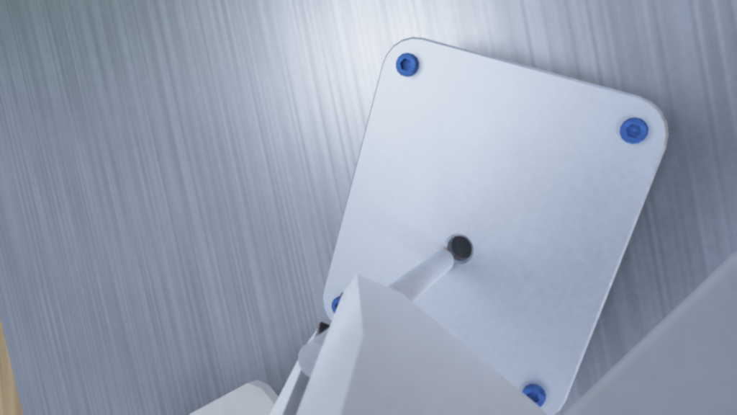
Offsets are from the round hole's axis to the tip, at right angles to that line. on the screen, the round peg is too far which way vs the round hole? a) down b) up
a
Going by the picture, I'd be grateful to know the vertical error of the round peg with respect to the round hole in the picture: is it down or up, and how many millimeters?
Down, 2 mm
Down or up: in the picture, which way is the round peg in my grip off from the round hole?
down
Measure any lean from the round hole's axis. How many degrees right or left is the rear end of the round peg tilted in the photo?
4.4° right.
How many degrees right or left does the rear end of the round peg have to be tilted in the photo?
4.4° left.
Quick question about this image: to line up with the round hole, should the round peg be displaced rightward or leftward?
It should be displaced rightward.
